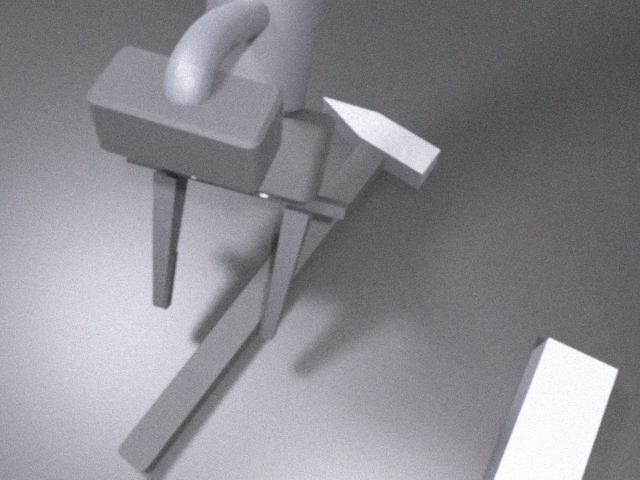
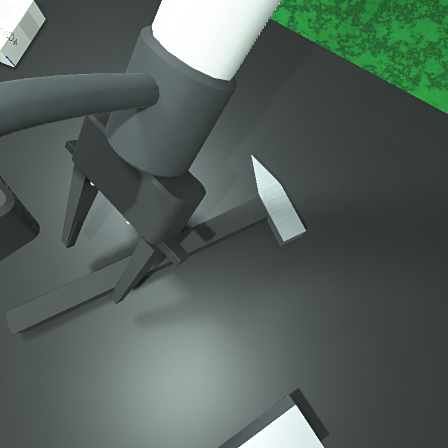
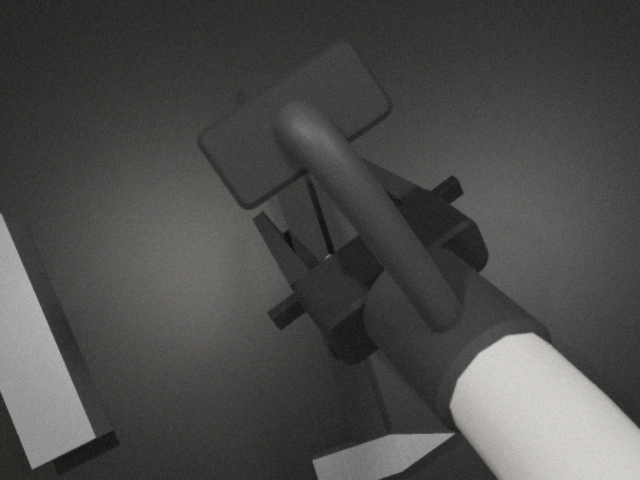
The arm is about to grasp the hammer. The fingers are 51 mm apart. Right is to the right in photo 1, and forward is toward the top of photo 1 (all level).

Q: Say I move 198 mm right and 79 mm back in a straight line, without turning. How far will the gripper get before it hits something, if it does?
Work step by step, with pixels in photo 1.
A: Path of the gripper's tip: (214, 320) to (612, 478)
Height above the table: 38 mm to 38 mm
Nothing is in the way.
Answer: All the way
